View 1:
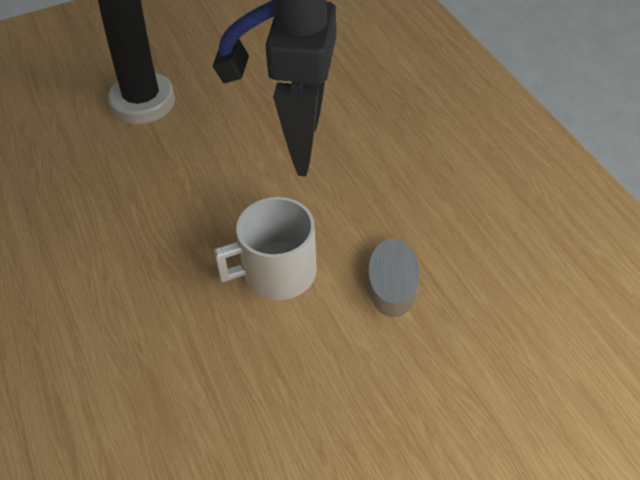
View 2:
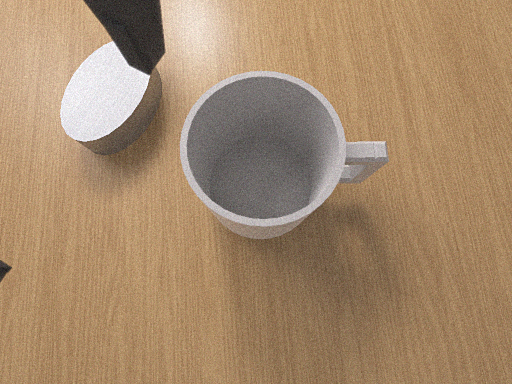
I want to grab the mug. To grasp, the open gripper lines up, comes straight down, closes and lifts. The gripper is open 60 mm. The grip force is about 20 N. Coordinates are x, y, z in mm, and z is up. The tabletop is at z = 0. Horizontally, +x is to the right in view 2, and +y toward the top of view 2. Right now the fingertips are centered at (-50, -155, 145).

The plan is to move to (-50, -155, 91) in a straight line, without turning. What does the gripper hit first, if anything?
Nothing
